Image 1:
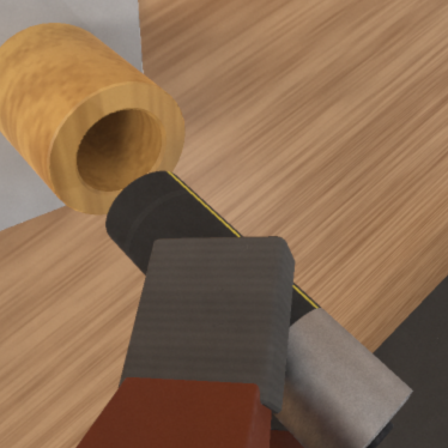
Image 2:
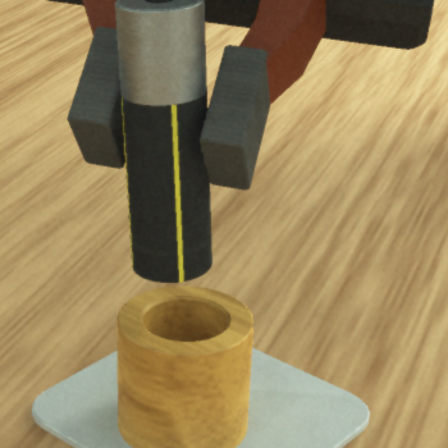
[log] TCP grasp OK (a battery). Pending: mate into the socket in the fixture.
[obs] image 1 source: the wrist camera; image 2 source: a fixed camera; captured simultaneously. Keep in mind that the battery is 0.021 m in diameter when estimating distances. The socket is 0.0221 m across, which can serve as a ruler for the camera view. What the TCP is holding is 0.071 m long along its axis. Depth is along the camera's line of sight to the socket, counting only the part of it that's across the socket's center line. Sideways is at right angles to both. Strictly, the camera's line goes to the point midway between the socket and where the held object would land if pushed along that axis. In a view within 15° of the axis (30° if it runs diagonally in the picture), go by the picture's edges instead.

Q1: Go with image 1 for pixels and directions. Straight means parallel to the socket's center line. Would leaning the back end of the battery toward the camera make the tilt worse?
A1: No
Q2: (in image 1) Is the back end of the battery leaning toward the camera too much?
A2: No
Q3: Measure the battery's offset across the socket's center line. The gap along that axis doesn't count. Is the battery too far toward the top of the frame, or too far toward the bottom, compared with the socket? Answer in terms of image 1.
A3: Too far toward the bottom
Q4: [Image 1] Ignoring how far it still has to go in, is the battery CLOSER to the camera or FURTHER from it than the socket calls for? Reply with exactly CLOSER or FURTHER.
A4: FURTHER
